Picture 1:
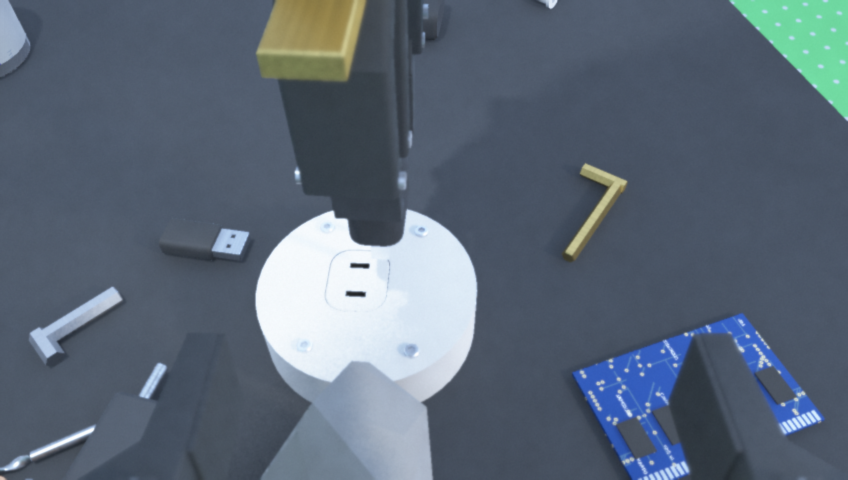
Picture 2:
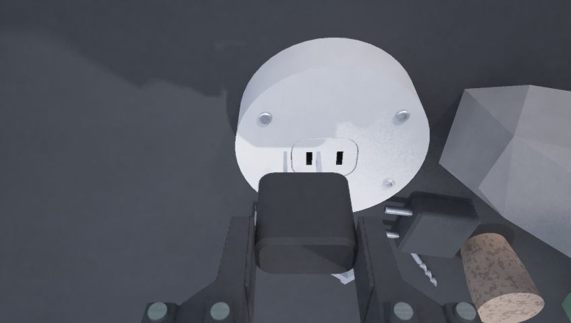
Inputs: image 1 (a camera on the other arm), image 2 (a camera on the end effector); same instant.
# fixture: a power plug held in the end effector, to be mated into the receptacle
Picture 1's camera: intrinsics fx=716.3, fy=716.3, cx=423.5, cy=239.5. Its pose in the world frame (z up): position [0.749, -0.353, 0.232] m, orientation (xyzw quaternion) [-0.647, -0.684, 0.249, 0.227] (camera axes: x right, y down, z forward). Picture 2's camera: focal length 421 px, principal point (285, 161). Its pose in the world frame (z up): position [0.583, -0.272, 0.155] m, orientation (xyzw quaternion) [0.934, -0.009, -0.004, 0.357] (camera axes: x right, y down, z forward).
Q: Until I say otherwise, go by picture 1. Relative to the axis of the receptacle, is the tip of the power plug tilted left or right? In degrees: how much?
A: 0°
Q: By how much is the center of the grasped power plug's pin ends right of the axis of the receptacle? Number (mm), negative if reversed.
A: 10
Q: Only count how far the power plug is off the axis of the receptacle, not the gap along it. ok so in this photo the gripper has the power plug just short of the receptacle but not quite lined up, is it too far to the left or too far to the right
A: too far to the right
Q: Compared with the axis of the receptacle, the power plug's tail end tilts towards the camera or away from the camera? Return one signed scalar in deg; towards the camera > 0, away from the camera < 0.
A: 0
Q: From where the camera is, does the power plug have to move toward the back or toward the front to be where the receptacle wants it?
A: front
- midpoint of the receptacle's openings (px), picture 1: (357, 279)
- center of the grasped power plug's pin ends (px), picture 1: (383, 244)
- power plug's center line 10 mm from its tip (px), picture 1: (381, 226)
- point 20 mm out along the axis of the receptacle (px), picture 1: (352, 244)
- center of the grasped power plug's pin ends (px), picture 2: (301, 156)
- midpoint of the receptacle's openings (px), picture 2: (324, 158)
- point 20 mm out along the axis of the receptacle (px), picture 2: (327, 193)
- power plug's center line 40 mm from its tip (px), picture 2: (305, 239)
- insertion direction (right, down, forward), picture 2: [0.00, -0.67, 0.75]
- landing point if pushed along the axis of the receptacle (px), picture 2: (301, 142)
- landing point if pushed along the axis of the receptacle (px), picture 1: (384, 259)
